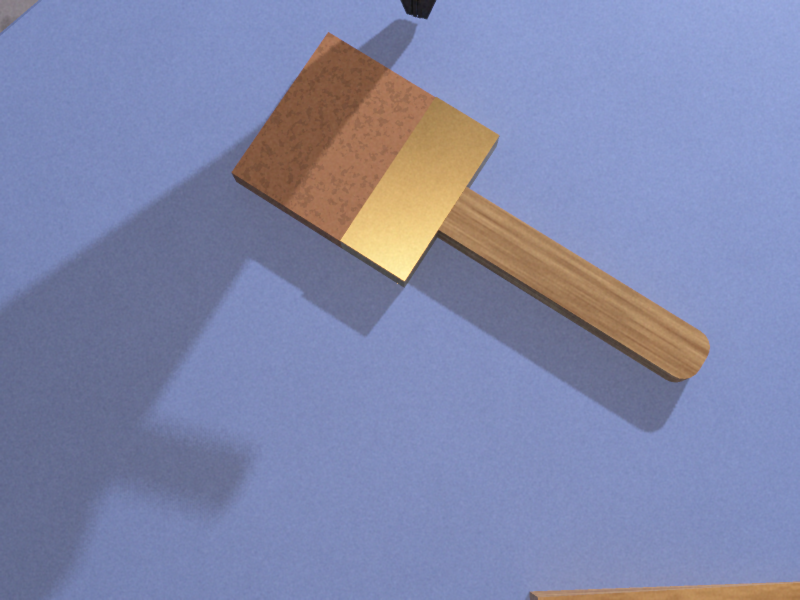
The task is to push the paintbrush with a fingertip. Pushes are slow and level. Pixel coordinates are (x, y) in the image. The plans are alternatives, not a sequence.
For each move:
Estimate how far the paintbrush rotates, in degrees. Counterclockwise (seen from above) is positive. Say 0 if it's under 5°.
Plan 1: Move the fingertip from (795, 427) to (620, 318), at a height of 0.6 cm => 0
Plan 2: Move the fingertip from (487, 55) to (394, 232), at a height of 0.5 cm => 24
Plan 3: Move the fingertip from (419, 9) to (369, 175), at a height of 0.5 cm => 19
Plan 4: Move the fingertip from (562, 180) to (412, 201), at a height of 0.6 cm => 0
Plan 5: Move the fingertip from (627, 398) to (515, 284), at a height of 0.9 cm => 0
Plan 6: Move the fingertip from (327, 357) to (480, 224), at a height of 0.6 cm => 24
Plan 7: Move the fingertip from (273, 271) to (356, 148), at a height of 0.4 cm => -19
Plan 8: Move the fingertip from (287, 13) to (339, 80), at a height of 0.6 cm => 0
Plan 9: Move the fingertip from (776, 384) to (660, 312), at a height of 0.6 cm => 0
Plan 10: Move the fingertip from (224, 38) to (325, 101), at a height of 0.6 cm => 0
